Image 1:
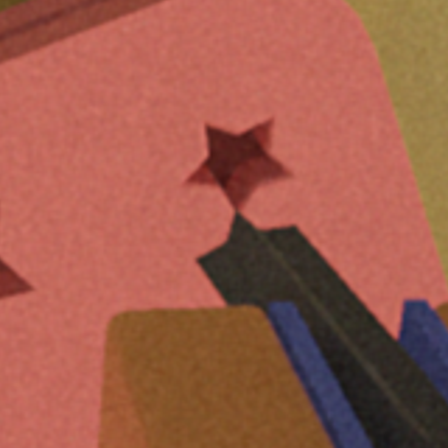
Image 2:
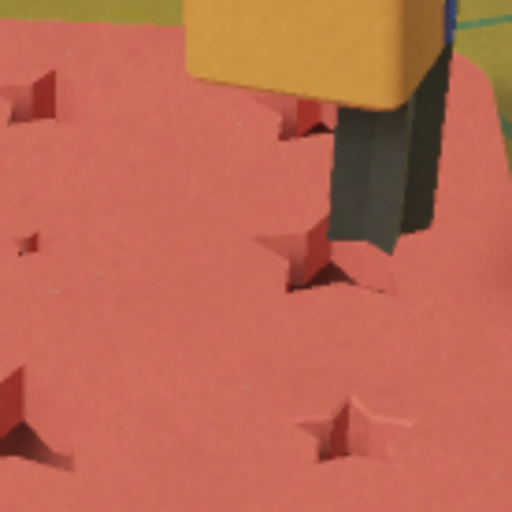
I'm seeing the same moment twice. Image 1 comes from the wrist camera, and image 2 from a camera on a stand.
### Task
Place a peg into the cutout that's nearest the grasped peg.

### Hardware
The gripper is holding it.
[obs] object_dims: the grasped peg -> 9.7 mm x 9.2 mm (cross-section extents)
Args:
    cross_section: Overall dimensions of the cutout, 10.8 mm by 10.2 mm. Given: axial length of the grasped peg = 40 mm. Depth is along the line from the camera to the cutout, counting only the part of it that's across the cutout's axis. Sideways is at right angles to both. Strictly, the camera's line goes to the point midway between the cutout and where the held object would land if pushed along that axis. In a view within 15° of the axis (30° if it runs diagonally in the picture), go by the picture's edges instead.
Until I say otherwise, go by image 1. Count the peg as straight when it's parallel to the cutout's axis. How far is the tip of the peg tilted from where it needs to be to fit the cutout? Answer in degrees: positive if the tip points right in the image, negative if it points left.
-4°
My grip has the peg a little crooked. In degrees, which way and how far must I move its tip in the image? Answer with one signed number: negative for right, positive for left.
-4°
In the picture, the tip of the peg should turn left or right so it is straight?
right
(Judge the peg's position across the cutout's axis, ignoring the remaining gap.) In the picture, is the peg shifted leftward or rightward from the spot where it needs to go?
It's shifted leftward.
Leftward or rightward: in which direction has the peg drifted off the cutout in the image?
Leftward
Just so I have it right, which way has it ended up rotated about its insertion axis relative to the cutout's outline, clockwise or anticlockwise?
Clockwise
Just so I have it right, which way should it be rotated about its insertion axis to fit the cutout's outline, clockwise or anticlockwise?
Anticlockwise
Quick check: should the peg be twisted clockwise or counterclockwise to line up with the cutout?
counterclockwise
